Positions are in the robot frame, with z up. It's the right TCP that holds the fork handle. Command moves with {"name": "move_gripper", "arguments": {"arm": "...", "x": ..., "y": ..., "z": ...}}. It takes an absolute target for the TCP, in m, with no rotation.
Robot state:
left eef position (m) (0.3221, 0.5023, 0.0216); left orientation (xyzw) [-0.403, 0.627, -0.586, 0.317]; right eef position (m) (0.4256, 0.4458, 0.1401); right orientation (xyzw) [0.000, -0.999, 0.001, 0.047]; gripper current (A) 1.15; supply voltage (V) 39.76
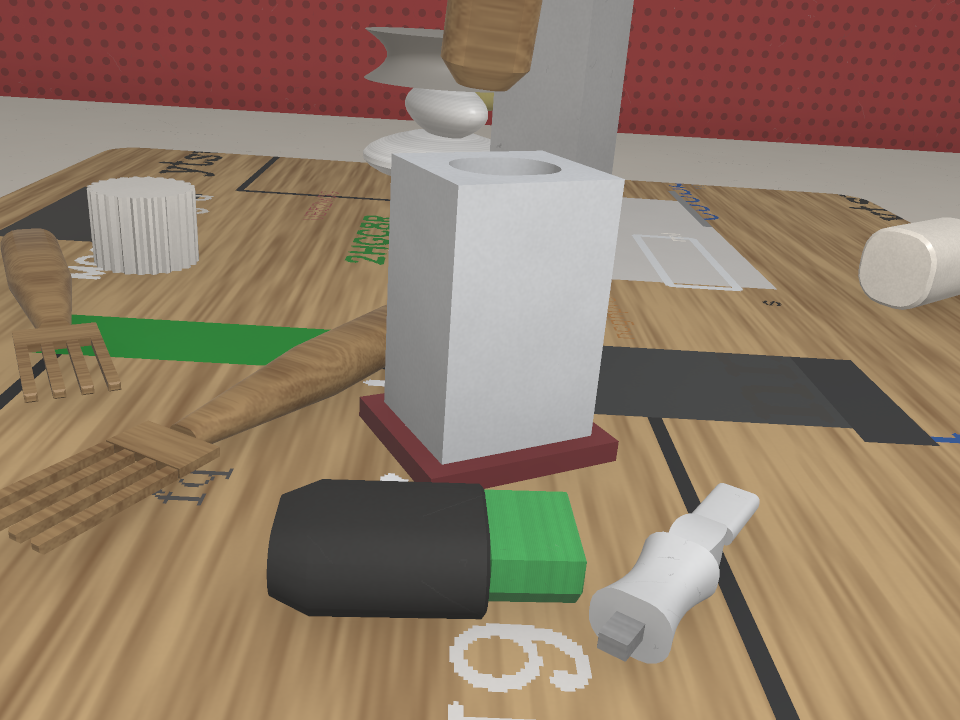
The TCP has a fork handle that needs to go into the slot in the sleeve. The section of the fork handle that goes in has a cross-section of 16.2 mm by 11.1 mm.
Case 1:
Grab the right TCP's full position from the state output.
(0.4256, 0.4458, 0.1401)
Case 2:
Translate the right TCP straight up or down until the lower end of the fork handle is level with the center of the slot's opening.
{"name": "move_gripper", "arguments": {"arm": "right", "x": 0.4256, "y": 0.4458, "z": 0.1254}}
